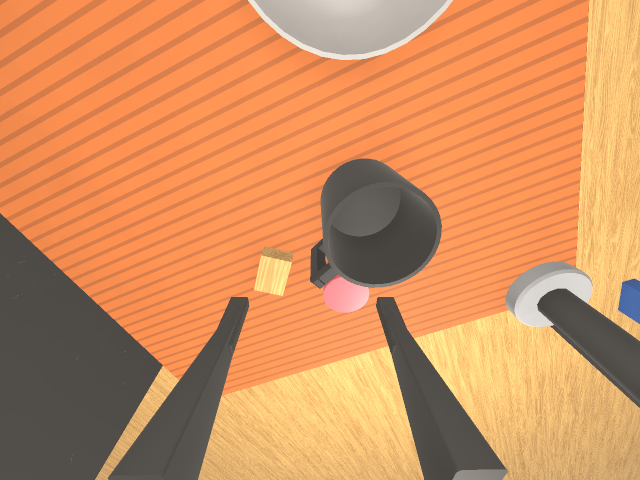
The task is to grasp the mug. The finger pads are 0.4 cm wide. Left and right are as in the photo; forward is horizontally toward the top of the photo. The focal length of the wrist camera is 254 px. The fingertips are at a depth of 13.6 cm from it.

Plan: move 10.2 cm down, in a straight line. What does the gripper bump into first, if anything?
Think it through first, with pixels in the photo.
Path of the gripper's tip: [313, 301] to [313, 225]
Height above the table: 15.0 cm to 4.8 cm
Nothing is in the way.
Answer: Nothing
